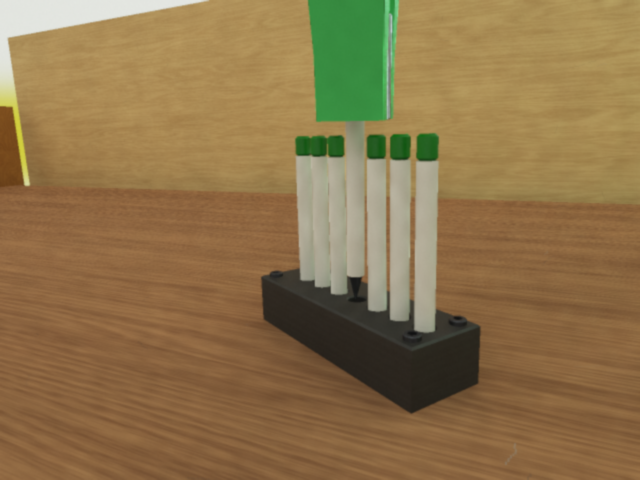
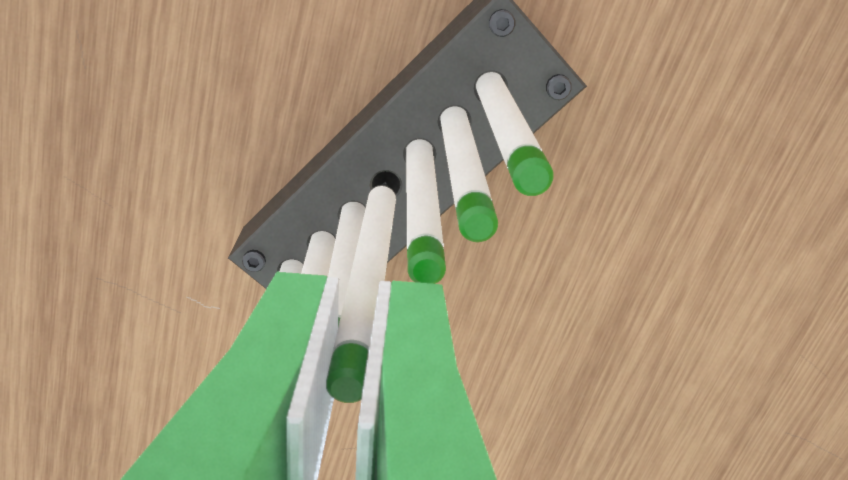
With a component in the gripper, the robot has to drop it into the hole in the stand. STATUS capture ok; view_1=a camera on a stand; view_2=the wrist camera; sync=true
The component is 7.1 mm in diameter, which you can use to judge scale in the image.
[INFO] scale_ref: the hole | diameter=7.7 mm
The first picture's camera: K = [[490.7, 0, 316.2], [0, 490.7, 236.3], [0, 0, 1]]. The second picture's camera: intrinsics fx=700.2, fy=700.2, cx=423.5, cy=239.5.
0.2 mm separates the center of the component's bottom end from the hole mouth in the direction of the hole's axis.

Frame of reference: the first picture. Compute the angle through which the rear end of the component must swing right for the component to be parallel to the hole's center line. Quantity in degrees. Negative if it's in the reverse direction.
-0.6
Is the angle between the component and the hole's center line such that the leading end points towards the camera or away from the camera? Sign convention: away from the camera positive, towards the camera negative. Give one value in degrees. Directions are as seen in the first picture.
+2.6
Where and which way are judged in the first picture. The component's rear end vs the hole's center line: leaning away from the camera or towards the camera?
towards
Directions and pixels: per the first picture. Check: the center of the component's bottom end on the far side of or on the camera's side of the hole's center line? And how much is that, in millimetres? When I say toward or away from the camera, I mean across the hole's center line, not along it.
0.2 mm to the camera's side
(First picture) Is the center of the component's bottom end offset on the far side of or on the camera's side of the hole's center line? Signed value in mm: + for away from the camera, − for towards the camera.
-0.2
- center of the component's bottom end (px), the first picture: [355, 298]
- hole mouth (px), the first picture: [357, 298]
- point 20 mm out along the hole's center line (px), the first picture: [356, 251]
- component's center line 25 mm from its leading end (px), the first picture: [355, 240]
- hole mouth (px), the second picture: [386, 185]
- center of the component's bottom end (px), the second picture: [384, 183]
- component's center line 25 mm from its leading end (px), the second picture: [377, 222]
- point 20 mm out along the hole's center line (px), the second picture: [384, 214]
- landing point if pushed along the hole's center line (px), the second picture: [384, 183]
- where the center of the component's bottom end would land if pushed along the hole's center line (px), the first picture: [355, 299]
